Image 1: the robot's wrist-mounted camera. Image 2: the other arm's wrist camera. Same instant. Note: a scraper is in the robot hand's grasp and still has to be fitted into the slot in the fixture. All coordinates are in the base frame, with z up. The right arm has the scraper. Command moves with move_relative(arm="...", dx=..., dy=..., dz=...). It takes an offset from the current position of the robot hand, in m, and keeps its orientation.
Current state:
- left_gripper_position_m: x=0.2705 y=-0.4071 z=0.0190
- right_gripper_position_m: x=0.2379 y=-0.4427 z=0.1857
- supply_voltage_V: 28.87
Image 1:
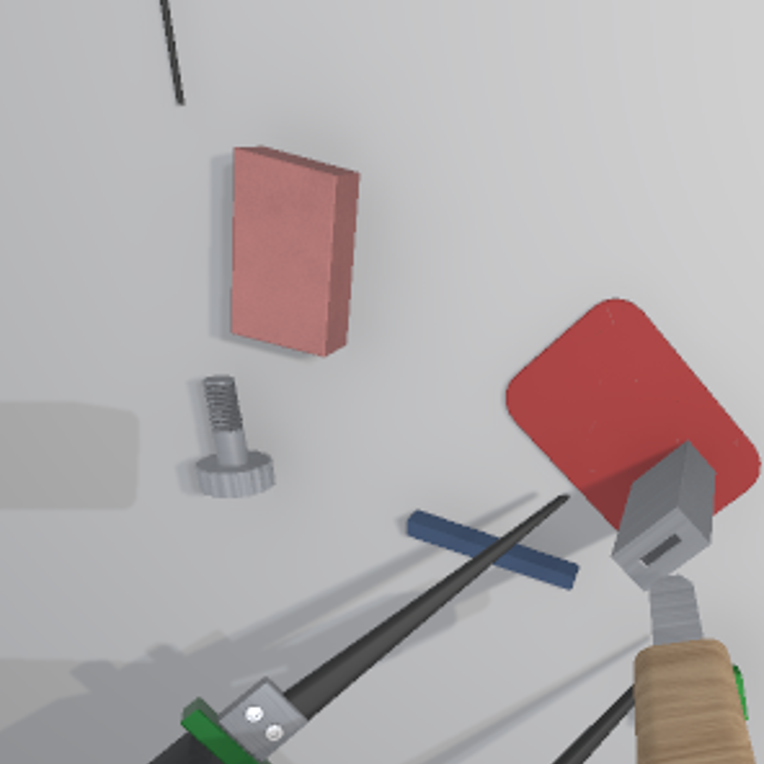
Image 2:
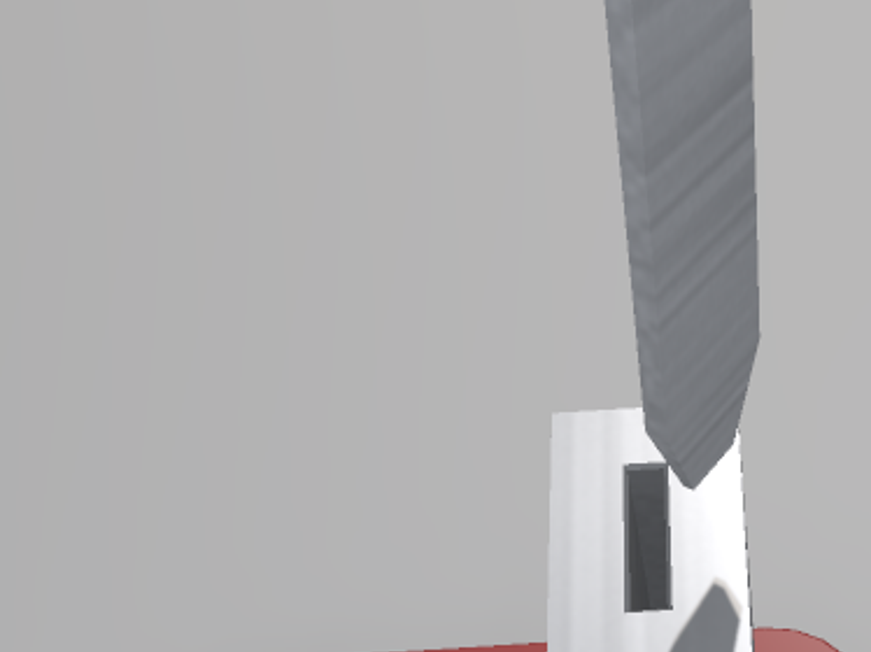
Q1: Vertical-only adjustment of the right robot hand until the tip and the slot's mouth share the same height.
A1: move_relative(arm="right", dx=0.0000, dy=0.0000, dz=-0.0087)
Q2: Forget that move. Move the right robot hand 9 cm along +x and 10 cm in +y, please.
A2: move_relative(arm="right", dx=0.0900, dy=0.1000, dz=0.0000)
